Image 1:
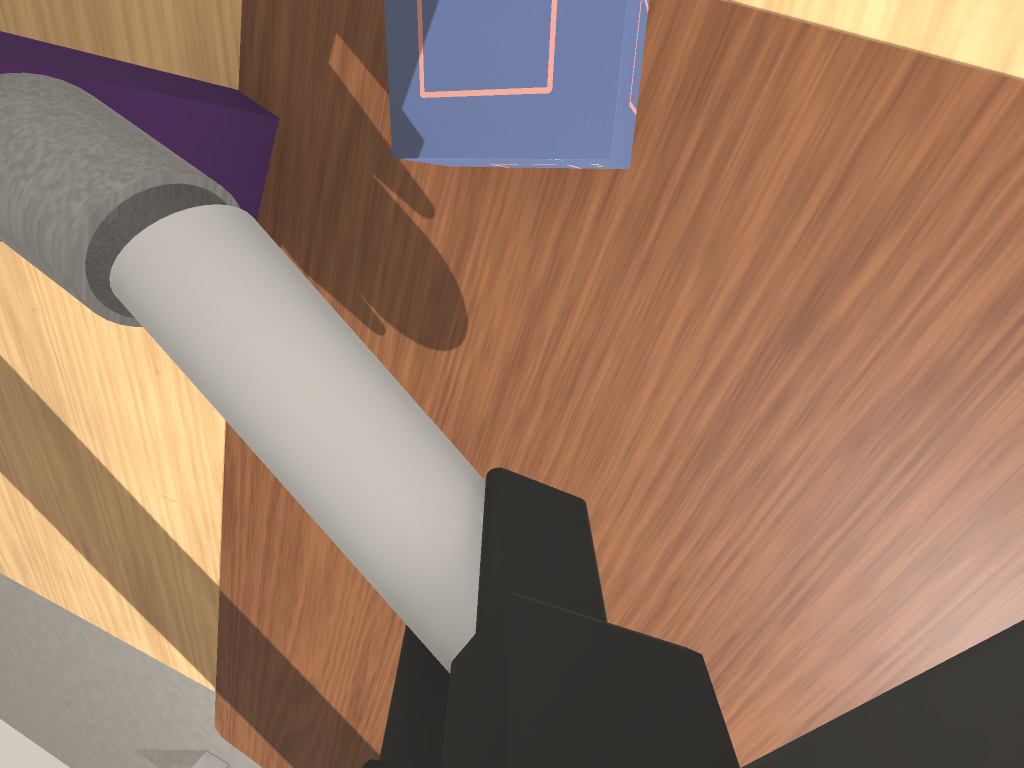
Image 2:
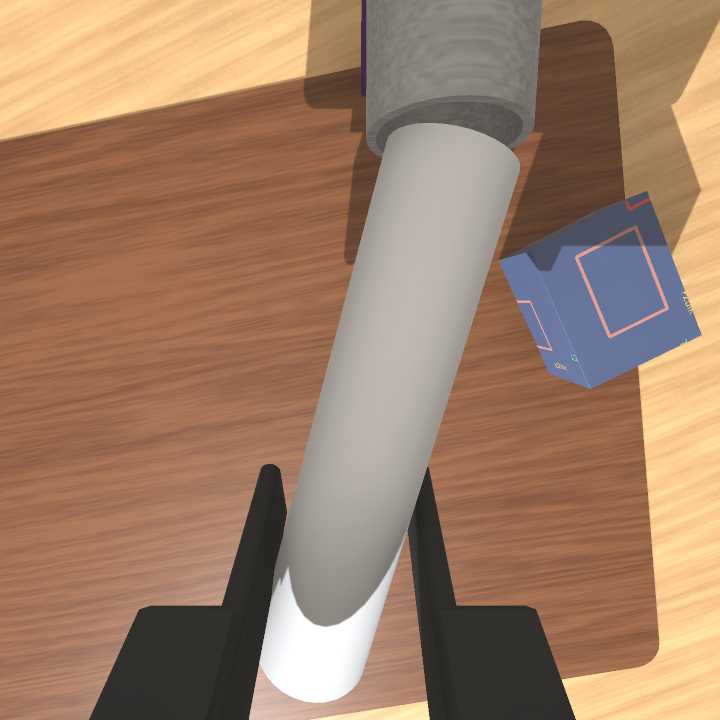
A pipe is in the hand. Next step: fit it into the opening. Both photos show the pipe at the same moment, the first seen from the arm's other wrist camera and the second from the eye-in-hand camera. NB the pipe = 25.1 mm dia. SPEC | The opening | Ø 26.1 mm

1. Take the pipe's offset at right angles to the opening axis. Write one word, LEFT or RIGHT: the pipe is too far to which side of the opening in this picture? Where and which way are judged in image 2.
RIGHT
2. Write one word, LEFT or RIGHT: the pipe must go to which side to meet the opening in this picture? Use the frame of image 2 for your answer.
LEFT
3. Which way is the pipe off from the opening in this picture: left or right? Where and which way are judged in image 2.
right
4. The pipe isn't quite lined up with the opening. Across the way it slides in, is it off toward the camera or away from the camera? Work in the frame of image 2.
away
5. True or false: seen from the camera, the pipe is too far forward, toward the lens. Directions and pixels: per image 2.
False
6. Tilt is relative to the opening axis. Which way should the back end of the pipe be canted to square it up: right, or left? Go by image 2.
It should be canted right.
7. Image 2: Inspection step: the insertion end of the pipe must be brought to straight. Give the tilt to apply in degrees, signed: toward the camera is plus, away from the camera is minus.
4°
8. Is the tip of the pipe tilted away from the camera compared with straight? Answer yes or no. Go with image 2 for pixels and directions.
yes
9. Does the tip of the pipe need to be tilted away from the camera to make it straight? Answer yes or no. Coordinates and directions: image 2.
no
